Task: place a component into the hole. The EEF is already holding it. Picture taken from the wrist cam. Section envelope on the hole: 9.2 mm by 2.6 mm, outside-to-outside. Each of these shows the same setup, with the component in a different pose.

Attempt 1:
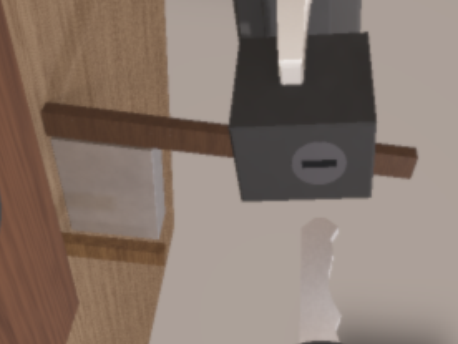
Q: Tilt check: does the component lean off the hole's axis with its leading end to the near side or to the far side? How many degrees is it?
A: 0.0°

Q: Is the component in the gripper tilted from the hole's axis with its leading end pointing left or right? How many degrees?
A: Right, 0.1°

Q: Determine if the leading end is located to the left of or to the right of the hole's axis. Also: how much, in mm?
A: Right, 0.1 mm

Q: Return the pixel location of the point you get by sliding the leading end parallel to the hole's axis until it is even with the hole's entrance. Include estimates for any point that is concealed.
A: [319, 150]

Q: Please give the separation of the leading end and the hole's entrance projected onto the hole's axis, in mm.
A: 24.7 mm

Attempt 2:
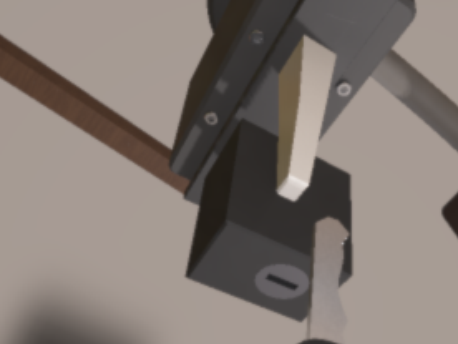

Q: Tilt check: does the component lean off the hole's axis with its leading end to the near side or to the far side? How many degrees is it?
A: Near side, 1.5°

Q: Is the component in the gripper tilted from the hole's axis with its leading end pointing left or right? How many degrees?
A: Right, 1.0°

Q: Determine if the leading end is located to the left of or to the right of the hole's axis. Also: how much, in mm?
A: Right, 11.7 mm

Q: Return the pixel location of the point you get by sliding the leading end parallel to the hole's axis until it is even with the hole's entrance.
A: [331, 220]

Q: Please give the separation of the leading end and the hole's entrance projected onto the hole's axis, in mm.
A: 0.2 mm

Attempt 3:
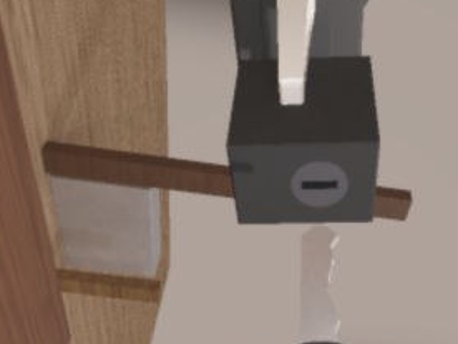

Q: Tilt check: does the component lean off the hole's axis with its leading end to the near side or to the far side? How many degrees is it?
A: 0.0°

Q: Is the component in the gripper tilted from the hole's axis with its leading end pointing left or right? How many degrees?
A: 0.0°

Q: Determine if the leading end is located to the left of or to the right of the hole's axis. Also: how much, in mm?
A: 0.0 mm

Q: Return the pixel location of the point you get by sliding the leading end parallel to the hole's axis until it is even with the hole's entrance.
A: [319, 185]

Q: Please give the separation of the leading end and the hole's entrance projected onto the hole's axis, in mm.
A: 16.1 mm

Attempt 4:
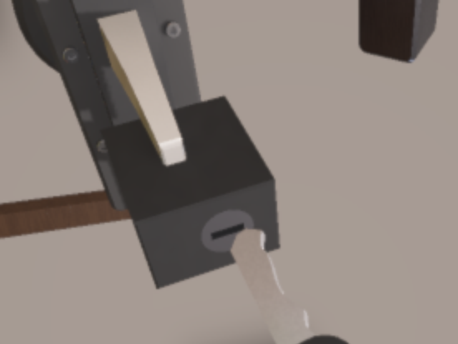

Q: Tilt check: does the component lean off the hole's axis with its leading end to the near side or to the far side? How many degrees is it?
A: Near side, 0.9°

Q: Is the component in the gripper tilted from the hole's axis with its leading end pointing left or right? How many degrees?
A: Left, 0.4°

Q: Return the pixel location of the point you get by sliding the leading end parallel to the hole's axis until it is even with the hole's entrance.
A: [223, 194]

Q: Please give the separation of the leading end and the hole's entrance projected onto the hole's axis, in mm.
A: 14.6 mm

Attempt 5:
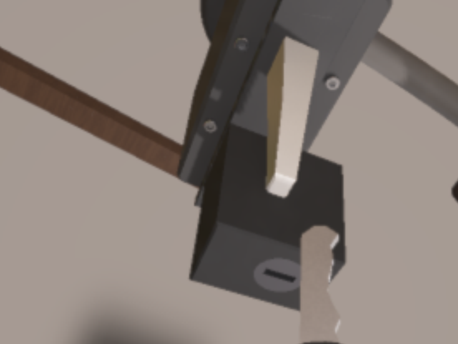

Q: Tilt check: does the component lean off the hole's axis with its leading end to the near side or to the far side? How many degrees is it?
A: Far side, 2.6°

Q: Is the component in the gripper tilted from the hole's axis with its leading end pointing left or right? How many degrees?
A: Left, 0.2°

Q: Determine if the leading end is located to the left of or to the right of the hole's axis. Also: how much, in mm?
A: Right, 10.0 mm

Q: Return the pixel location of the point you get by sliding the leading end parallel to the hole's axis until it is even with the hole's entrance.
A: [319, 210]

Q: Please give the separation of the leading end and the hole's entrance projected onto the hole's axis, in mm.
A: 6.1 mm

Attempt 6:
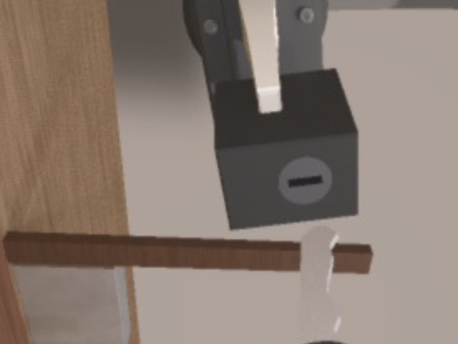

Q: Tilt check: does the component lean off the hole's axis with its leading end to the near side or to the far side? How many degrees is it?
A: Near side, 5.2°

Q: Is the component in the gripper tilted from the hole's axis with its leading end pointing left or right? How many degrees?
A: Right, 7.6°

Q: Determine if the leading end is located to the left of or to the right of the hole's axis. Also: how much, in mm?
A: Right, 1.3 mm

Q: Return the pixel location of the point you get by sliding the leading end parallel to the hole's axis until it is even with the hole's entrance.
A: [308, 174]

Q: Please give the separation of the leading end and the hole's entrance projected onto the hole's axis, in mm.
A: 23.9 mm

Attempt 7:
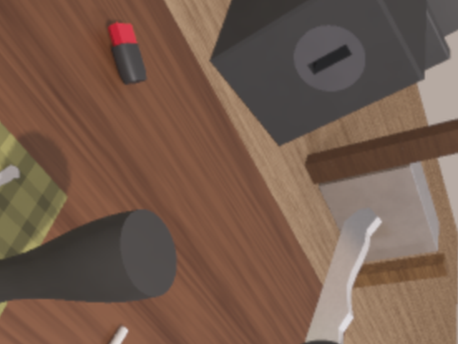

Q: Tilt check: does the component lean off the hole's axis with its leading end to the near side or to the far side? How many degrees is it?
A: Near side, 7.1°

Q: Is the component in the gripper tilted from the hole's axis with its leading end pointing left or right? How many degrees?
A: Right, 9.2°

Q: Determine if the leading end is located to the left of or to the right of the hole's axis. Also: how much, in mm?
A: Right, 11.8 mm

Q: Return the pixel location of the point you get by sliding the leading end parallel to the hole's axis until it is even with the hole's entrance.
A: [370, 165]

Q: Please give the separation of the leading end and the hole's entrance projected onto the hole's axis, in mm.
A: 15.0 mm

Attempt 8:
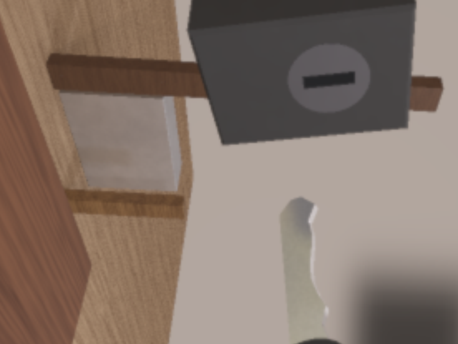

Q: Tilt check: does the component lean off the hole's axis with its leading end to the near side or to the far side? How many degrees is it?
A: Near side, 5.7°

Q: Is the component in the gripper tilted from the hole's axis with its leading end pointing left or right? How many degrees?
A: Left, 4.5°

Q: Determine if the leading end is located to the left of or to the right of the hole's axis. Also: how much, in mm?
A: Left, 6.6 mm

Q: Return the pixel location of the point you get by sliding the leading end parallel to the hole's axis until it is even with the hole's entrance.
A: [297, 197]

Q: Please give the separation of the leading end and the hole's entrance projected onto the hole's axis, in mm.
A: 0.7 mm
